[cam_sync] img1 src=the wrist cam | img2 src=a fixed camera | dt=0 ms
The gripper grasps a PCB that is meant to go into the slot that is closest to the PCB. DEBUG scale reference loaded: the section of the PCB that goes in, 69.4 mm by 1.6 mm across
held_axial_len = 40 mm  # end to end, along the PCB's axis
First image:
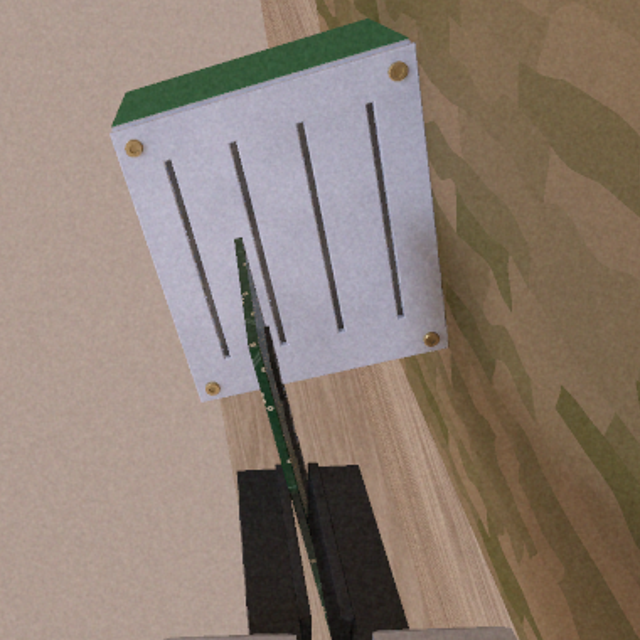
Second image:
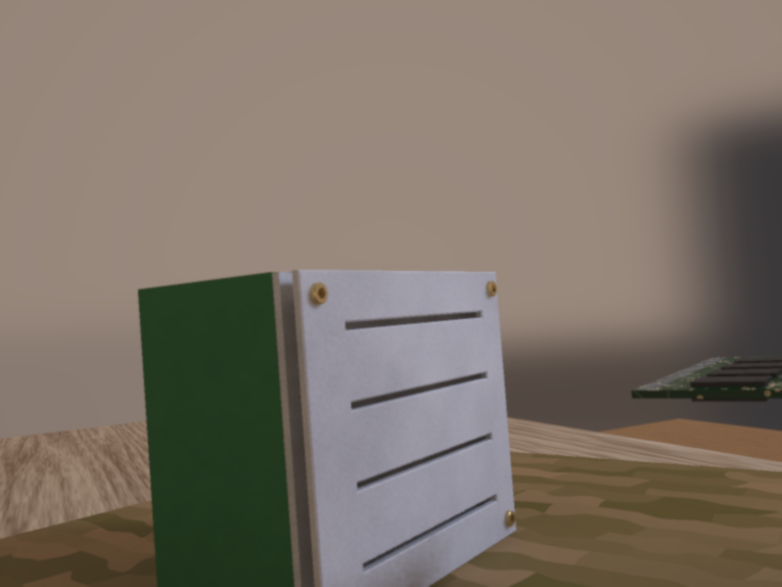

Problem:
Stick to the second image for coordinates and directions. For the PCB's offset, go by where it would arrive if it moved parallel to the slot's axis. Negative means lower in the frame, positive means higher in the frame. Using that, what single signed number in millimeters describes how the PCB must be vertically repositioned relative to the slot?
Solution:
-2.5 mm
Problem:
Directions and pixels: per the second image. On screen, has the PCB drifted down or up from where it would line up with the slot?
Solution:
Up
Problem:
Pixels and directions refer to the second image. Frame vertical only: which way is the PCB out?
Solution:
Toward the top
